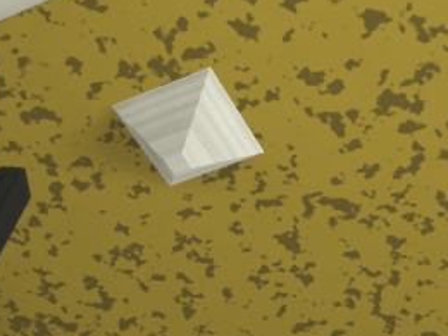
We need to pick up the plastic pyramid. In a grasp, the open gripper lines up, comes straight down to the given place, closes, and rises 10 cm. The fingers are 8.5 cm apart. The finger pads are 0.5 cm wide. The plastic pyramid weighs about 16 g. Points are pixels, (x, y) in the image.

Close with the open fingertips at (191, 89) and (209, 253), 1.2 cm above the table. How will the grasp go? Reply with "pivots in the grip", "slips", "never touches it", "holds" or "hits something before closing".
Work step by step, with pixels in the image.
Way in: clear.
The fingers overlap it by 1.0 cm from their tips.
They meet a corner or a slope.
That's too steep for friction to hold.
Answer: slips
